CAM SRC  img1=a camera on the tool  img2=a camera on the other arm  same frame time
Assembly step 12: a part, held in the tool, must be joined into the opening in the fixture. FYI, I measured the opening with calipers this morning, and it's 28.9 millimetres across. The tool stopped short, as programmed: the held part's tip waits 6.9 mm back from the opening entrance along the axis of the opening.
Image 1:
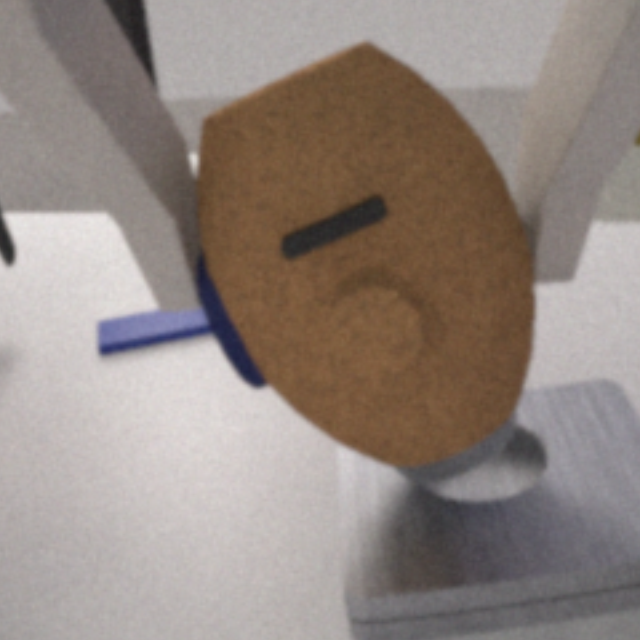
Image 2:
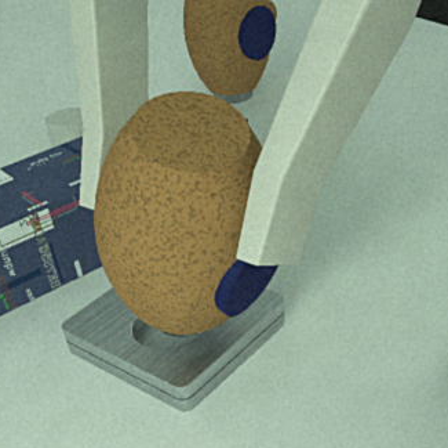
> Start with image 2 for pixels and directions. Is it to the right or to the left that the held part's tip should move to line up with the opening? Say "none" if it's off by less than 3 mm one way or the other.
Left
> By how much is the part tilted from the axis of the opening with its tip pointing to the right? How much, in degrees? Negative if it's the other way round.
-8
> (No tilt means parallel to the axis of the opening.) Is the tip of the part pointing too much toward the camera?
No
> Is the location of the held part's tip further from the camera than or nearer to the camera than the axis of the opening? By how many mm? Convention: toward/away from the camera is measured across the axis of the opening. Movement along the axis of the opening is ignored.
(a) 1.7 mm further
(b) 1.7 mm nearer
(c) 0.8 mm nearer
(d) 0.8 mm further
b
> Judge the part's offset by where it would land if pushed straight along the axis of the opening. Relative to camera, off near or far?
Near
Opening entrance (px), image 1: (479, 457)
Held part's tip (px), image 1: (456, 442)
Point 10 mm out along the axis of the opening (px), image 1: (478, 417)
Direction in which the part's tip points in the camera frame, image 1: [0.42, 0.87, 0.26]
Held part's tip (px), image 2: (180, 309)
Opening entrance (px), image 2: (168, 323)
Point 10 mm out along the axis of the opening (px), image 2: (164, 302)
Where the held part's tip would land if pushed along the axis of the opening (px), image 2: (183, 323)
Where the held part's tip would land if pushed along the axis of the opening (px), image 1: (457, 469)
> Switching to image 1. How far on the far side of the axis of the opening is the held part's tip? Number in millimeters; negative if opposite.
-3.9
